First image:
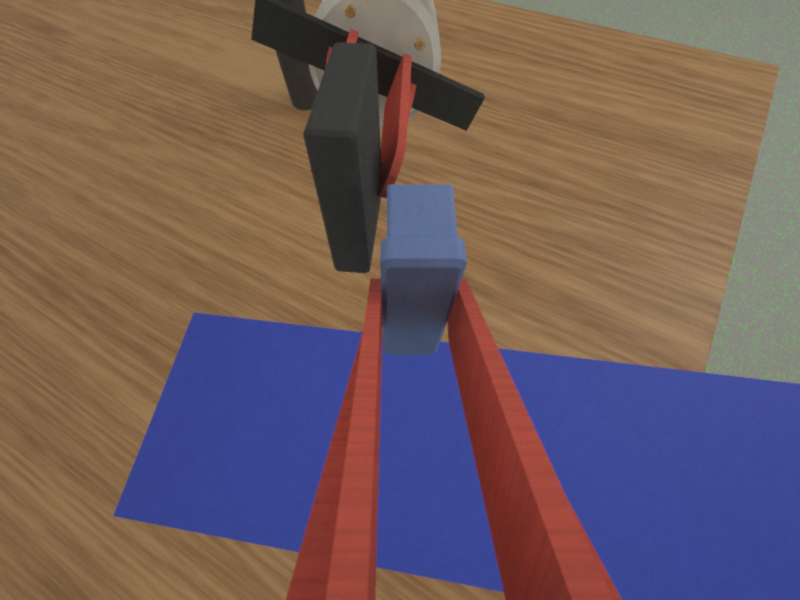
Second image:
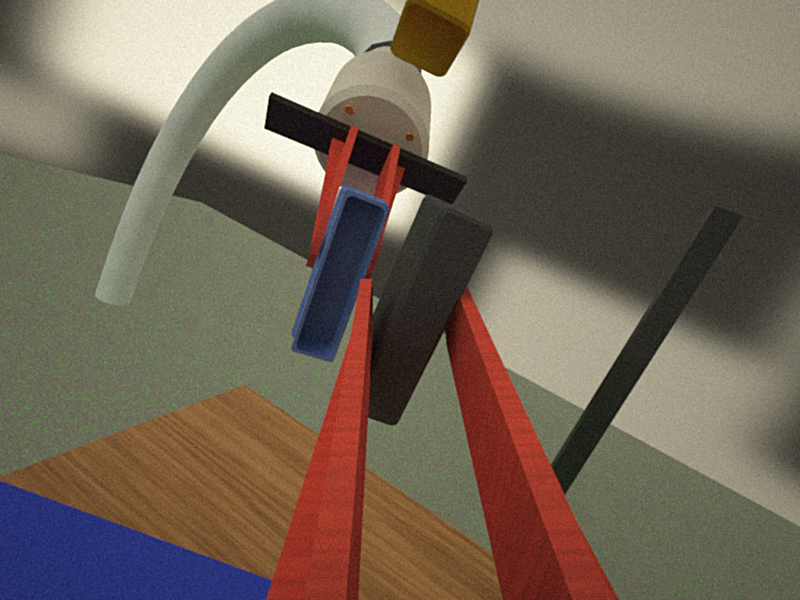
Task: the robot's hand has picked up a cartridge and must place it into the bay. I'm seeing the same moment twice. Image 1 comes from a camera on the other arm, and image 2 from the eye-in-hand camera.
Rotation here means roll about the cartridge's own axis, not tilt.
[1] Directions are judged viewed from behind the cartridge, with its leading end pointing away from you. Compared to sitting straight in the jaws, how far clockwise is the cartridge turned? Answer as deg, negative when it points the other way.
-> 22
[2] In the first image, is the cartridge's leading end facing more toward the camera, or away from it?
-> Toward
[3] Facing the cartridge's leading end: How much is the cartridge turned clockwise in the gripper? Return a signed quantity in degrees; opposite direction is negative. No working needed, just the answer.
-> -22
